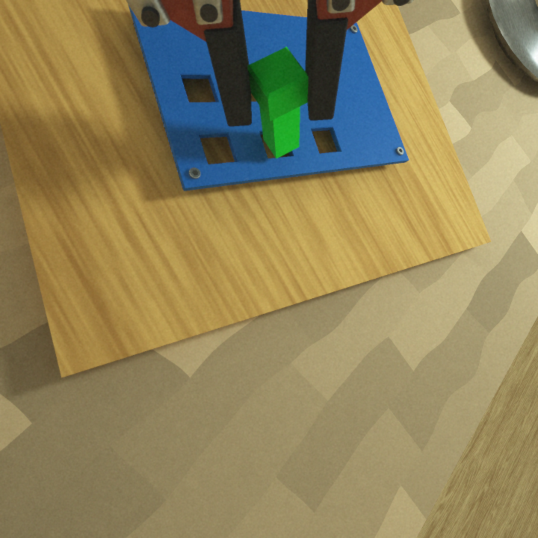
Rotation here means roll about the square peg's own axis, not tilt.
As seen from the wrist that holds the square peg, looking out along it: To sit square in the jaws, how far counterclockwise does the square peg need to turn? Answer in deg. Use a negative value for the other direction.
-27
